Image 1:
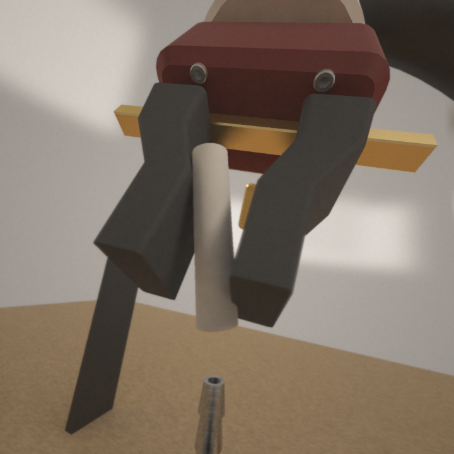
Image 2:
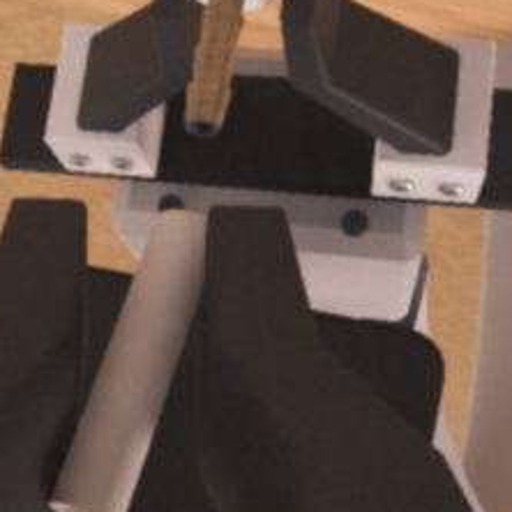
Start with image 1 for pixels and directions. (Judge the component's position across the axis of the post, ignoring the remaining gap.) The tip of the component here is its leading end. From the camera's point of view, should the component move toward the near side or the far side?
Toward the far side.

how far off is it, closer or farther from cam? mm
closer, 4.7 mm

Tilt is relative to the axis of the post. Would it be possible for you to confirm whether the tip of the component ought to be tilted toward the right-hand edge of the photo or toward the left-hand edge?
It ought to be tilted toward the left-hand edge.
